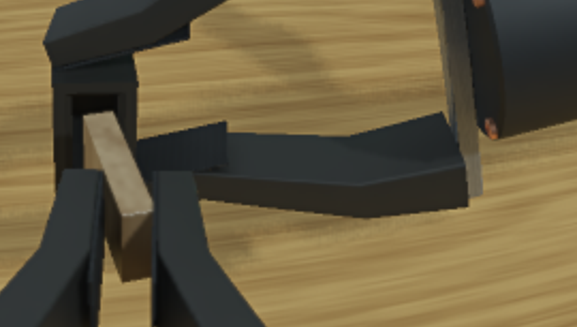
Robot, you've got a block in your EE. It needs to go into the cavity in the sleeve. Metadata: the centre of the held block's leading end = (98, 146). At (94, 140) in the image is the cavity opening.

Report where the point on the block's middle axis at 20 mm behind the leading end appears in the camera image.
(121, 205)
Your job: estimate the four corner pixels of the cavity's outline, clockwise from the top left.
(72, 100), (118, 99), (116, 177), (73, 178)
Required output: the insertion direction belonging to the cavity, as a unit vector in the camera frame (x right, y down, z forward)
[-0.13, -0.48, 0.87]
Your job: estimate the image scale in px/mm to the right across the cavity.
4.3
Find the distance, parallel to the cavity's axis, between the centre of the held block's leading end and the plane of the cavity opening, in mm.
11 mm
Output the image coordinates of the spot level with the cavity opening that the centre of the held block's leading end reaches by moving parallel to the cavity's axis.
(95, 119)
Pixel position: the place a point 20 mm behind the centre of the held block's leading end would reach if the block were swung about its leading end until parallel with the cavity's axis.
(103, 204)
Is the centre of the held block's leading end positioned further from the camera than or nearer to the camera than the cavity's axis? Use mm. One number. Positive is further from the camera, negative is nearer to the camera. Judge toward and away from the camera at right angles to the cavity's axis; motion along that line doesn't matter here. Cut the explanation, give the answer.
-6
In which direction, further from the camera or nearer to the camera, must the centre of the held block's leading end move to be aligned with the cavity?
further
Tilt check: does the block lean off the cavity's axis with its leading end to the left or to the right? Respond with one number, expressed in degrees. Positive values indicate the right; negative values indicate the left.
-9.9
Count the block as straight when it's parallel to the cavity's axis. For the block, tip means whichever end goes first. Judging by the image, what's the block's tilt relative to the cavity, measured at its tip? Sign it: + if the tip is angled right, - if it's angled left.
-9.9°
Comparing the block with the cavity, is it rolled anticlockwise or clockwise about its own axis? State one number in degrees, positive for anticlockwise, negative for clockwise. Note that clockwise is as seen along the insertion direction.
1.2
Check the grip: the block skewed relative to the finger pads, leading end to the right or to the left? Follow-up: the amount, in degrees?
16.8 deg left
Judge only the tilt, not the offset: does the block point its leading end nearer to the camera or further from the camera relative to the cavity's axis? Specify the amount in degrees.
3.3 deg nearer
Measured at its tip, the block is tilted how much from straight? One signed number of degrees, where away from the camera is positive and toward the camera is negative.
-3.3°
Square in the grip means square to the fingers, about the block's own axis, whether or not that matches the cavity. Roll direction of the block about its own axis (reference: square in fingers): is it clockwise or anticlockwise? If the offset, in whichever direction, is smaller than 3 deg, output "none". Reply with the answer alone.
none
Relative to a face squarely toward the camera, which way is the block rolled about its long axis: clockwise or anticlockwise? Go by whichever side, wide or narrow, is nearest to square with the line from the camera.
clockwise
